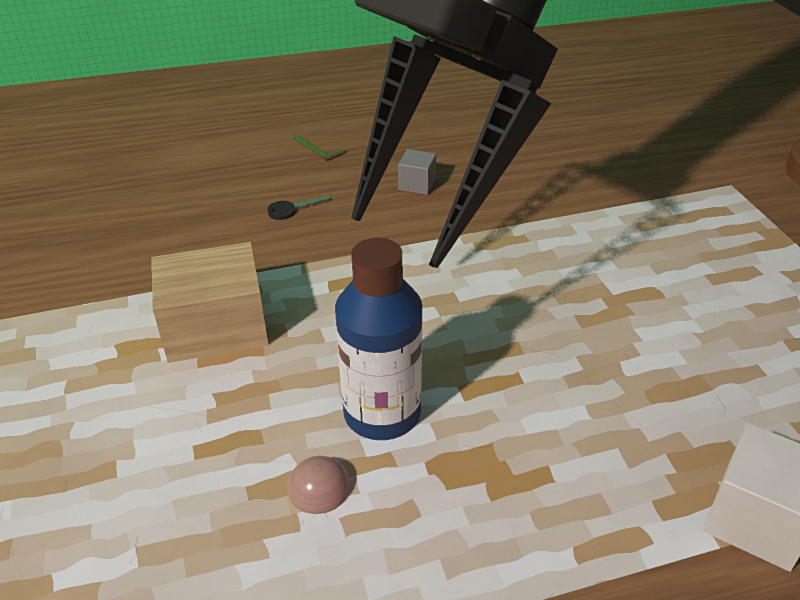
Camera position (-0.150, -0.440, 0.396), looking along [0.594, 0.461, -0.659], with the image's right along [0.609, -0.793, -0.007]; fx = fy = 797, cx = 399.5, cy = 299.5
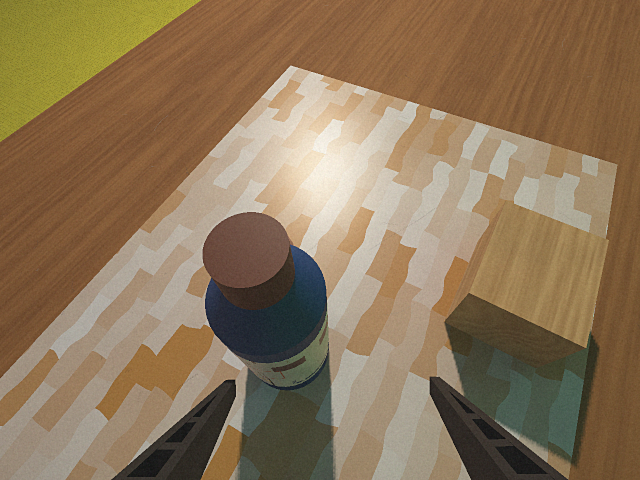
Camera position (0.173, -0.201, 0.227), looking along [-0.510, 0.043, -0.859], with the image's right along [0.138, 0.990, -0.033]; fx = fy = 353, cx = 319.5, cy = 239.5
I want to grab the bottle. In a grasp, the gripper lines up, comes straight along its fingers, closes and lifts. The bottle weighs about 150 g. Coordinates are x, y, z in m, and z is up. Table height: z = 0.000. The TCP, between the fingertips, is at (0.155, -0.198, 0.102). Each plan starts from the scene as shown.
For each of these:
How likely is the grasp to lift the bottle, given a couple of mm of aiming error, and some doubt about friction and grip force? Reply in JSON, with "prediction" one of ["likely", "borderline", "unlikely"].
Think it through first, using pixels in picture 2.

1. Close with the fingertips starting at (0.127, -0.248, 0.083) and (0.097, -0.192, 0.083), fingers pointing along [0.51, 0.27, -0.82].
Open fingertips: (202, 340) and (327, 258)
Their height above the table: 0.083 m
Way in: clear.
The fingers overlap it by 0.027 m from their tips.
Width at the pads: 0.049 m
Once gripped, the pads press on it head-on.
Weight: about 150 g
Center of mass: (277, 320)
The pads can hold that.
Answer: {"prediction": "likely"}

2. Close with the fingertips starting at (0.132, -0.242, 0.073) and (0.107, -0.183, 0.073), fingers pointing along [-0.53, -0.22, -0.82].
Open fingertips: (222, 356) and (347, 284)
Their height above the table: 0.073 m
Way in: clear.
The fingers overlap it by 0.027 m from their tips.
Width at the pads: 0.048 m
Once gripped, the pads press on it about 15° from head-on.
Weight: about 150 g
Center of mass: (277, 320)
The pads can hold that.
Answer: {"prediction": "likely"}

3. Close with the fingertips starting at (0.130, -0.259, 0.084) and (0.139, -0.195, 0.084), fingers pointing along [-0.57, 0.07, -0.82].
Open fingertips: (173, 351) and (333, 348)
Their height above the table: 0.084 m
Way in: clear.
The fingers overlap it by 0.008 m from their tips.
They meet a corner or a slope.
That's too steep for friction to hold.
Answer: {"prediction": "unlikely"}

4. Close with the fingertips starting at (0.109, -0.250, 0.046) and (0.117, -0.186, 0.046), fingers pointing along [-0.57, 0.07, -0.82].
Open fingertips: (222, 325) and (344, 323)
Their height above the table: 0.046 m
Way in: clear.
The fingers overlap it by 0.049 m from their tips.
Width at the pads: 0.050 m
Once gripped, the pads press on it head-on.
Weight: about 150 g
Center of mass: (277, 320)
The pads can hold that.
Answer: {"prediction": "likely"}

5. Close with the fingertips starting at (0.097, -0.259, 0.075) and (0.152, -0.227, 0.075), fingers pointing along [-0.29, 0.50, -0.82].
Open fingertips: (186, 285) and (260, 401)
Their height above the table: 0.075 m
Way in: clear.
The fingers overlap it by 0.003 m from their tips.
They meet a corner or a slope.
That's too steep for friction to hold.
Answer: {"prediction": "unlikely"}

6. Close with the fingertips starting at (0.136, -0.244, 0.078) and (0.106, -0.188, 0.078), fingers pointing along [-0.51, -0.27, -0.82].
Open fingertips: (215, 363) and (338, 278)
Their height above the table: 0.078 m
Way in: clear.
The fingers overlap it by 0.024 m from their tips.
Width at the pads: 0.048 m
Once gripped, the pads press on it about 10° from head-on.
Weight: about 150 g
Center of mass: (277, 320)
The pads can hold that.
Answer: {"prediction": "likely"}
